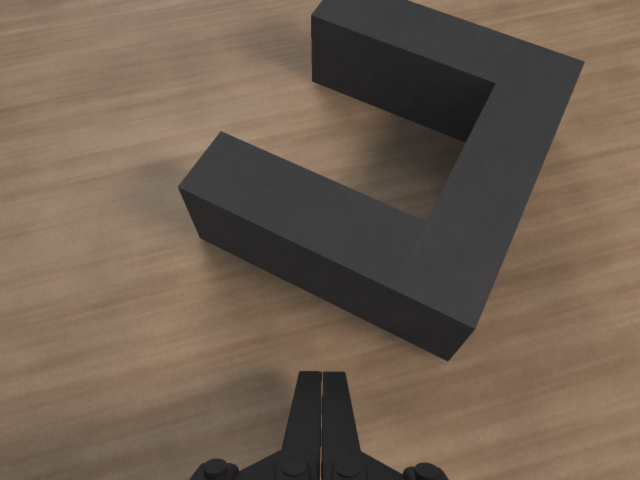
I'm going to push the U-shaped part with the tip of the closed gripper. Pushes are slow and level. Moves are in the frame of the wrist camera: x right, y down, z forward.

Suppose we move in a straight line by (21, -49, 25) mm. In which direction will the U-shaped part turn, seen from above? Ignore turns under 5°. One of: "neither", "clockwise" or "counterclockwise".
neither
